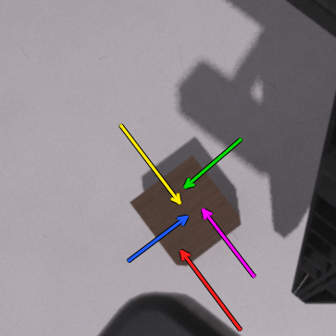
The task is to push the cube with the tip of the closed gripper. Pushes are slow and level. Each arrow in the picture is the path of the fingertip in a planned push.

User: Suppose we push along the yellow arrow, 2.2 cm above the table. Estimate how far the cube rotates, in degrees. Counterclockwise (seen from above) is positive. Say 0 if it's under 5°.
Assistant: 0
